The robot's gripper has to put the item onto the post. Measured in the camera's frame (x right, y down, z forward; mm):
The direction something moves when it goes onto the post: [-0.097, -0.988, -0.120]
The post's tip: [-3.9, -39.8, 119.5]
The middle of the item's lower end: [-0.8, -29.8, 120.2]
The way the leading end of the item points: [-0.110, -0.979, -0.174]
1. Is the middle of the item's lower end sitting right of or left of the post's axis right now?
right
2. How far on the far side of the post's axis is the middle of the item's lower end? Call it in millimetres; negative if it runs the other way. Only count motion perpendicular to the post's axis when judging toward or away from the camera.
-0.6
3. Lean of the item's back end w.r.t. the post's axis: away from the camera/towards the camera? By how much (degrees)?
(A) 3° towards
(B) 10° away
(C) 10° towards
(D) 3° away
D
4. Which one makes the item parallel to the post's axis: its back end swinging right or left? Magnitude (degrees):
left, 1°
